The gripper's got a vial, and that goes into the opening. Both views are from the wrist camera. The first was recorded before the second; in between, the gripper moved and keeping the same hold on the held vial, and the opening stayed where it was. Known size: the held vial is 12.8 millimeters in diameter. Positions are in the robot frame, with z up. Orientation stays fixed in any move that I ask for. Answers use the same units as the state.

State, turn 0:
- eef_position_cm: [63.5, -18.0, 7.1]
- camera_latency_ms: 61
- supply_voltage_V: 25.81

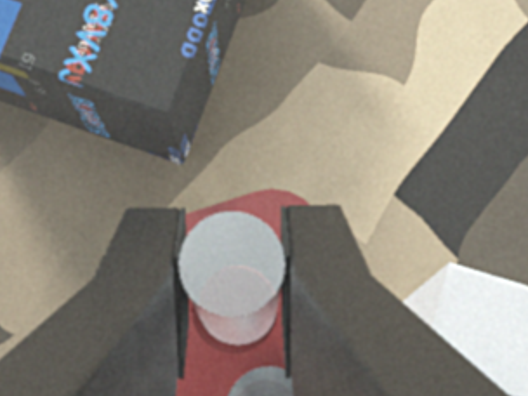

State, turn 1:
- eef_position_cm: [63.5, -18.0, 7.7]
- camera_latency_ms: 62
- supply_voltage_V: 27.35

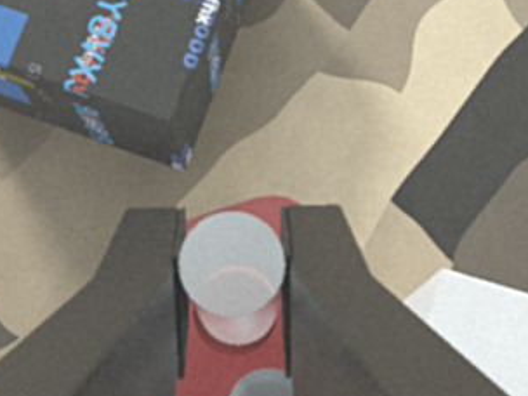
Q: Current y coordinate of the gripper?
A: -18.0 cm
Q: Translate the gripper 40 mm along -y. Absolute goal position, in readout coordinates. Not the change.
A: [63.5, -22.0, 7.7]
